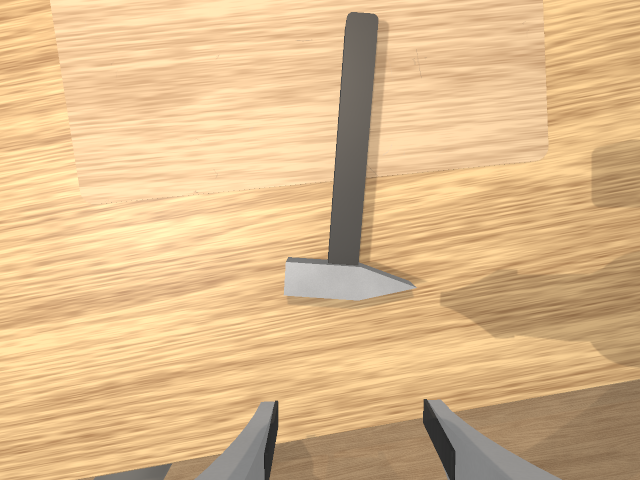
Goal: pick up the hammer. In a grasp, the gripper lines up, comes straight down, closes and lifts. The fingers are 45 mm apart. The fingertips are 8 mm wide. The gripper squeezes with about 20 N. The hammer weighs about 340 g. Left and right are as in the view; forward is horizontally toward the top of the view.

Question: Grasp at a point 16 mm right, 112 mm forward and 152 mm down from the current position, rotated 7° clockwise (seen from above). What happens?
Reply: The fingers miss it, and close on air.
